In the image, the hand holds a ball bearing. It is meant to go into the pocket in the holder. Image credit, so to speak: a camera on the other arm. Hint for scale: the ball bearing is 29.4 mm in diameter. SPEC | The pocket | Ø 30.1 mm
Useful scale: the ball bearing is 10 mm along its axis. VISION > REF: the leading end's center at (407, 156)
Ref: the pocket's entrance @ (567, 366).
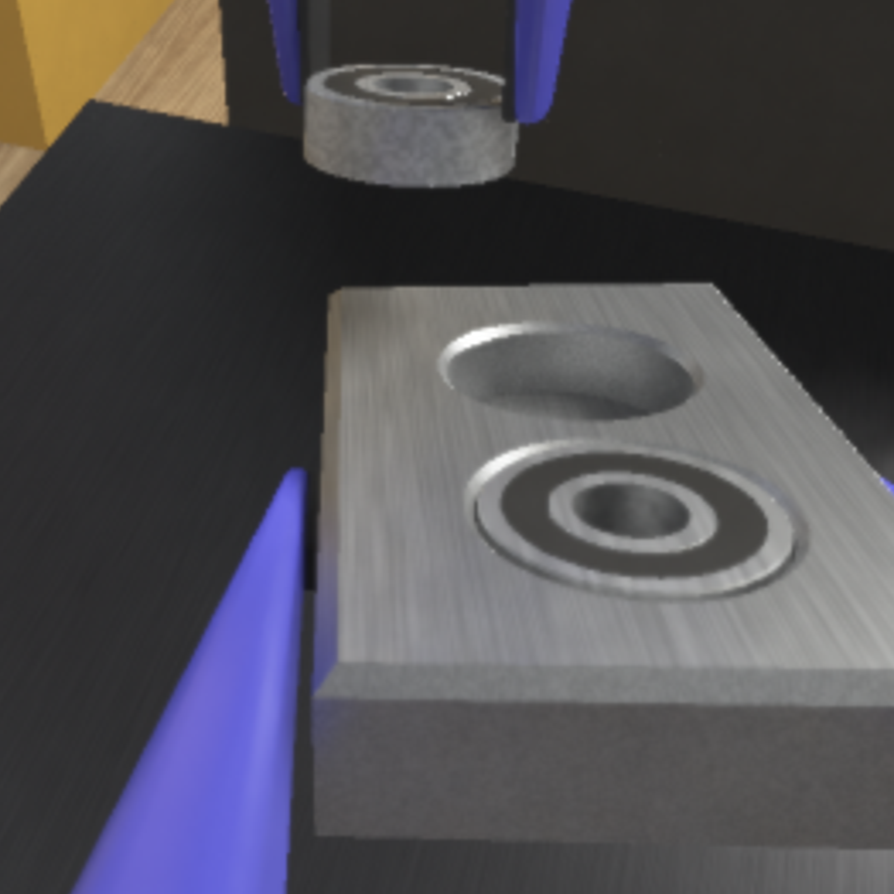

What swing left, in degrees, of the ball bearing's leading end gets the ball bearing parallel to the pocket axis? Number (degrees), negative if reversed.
-4

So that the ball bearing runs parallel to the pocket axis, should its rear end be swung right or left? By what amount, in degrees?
left, 4°

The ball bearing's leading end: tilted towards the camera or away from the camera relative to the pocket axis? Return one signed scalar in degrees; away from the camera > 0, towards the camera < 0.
2

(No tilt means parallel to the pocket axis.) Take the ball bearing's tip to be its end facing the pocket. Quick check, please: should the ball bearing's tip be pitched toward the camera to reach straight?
Yes

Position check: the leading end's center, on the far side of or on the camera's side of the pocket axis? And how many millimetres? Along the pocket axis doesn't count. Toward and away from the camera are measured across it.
far side, 26 mm
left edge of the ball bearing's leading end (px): (305, 150)
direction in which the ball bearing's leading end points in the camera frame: [-0.02, 0.89, 0.45]
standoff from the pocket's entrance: 20 mm
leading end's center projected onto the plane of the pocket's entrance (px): (405, 294)
